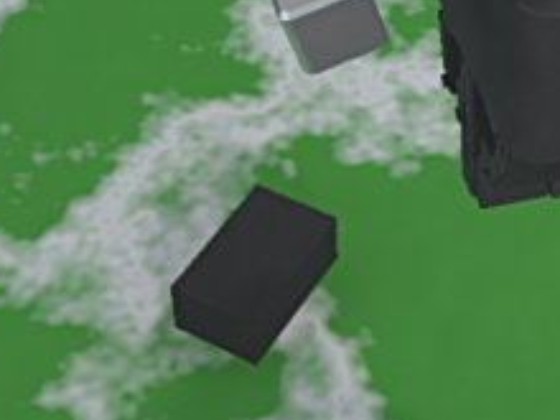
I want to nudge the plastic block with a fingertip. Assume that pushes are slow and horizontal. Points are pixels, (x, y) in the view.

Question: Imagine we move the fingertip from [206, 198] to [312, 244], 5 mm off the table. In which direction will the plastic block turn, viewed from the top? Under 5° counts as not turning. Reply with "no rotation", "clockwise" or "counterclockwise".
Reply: clockwise
